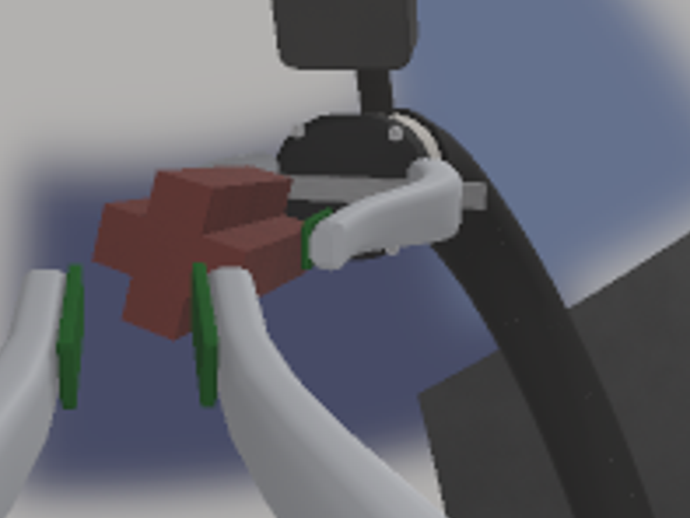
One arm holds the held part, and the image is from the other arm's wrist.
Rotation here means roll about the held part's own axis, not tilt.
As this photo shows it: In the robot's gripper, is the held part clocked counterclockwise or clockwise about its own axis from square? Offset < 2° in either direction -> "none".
clockwise

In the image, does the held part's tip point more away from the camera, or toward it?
toward

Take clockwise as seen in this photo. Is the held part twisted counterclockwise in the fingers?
no

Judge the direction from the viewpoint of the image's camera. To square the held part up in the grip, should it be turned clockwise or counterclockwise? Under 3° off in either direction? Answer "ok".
counterclockwise

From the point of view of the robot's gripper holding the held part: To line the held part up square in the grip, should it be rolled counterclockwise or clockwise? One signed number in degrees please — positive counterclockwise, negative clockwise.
-14
